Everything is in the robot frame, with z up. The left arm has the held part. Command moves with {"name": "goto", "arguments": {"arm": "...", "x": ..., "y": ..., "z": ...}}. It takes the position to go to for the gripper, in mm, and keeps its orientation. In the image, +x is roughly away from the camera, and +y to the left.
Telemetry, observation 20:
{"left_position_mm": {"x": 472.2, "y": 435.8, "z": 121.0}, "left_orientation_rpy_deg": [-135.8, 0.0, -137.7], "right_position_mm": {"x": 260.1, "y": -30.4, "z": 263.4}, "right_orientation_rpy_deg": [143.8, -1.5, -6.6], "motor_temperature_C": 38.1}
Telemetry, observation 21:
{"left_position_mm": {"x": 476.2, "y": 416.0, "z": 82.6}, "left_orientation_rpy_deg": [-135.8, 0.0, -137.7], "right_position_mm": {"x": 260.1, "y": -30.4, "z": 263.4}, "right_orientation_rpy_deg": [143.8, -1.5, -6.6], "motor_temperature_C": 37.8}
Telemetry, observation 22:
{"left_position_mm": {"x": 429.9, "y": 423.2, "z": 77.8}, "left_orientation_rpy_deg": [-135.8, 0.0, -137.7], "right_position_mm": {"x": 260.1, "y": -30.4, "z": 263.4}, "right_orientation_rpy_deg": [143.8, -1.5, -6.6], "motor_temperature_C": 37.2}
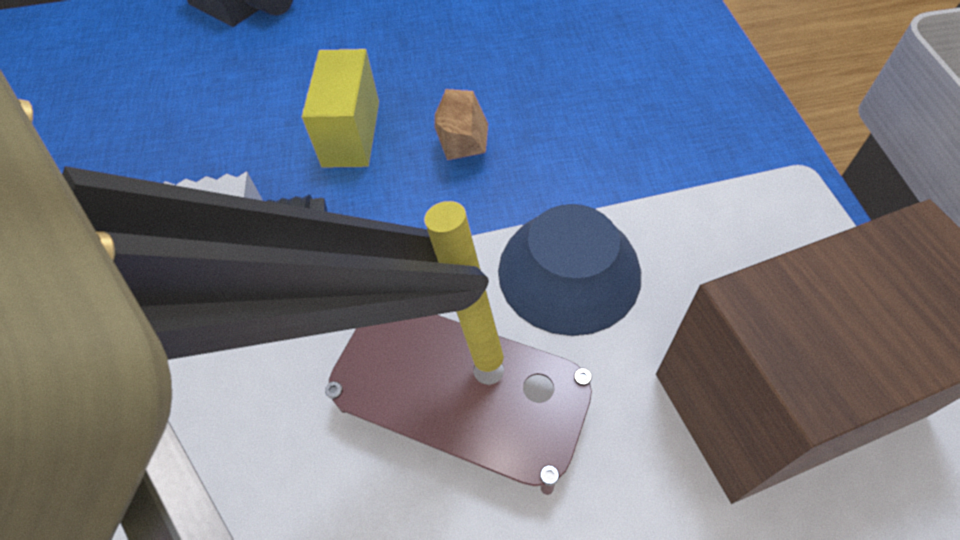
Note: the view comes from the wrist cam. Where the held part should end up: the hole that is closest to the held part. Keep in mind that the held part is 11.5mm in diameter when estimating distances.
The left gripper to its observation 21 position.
{"name": "goto", "arguments": {"arm": "left", "x": 476.2, "y": 416.0, "z": 82.6}}
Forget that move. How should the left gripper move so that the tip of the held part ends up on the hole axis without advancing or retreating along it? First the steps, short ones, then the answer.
Now at {"x": 429.9, "y": 423.2, "z": 77.8}
Move by {"x": -0.7, "y": 0.3, "z": 0.0}
x: 429.9 - 0.7 = 429.2
y: 423.2 + 0.3 = 423.5
z: 77.8 + 0.0 = 77.8
=> {"name": "goto", "arguments": {"arm": "left", "x": 429.2, "y": 423.5, "z": 77.8}}
